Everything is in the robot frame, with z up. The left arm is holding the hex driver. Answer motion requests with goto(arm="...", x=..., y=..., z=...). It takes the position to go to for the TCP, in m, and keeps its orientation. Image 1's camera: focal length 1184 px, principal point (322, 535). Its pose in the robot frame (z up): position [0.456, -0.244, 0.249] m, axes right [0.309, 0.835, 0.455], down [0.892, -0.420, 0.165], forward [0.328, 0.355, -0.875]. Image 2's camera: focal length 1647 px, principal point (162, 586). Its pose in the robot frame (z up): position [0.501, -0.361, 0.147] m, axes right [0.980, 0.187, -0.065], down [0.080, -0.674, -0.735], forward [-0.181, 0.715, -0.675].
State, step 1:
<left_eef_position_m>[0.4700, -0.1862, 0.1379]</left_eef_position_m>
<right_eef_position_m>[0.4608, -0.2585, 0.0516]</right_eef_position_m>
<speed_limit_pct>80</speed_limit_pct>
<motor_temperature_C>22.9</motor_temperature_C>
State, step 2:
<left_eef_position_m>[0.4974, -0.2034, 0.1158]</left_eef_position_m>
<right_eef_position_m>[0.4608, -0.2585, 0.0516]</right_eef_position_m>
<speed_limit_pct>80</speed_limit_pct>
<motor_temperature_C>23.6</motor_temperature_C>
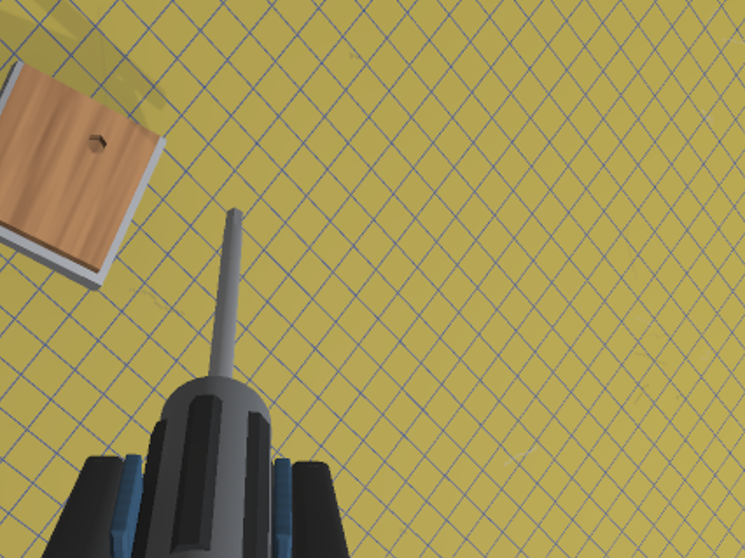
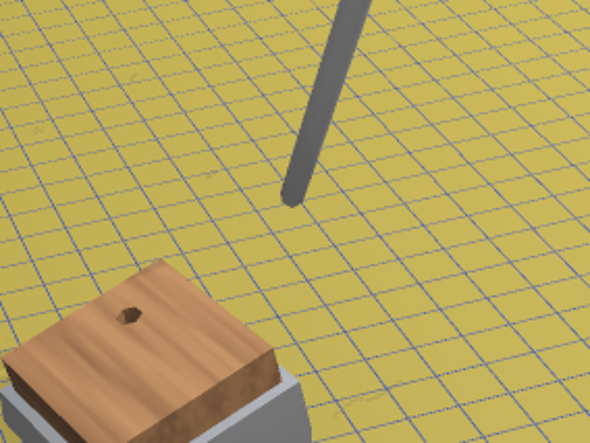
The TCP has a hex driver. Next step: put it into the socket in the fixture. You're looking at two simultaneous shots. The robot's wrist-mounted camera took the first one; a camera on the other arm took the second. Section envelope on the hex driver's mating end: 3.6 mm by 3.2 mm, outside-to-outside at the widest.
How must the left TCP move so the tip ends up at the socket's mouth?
goto(arm="left", x=0.4764, y=-0.2221, z=0.1065)
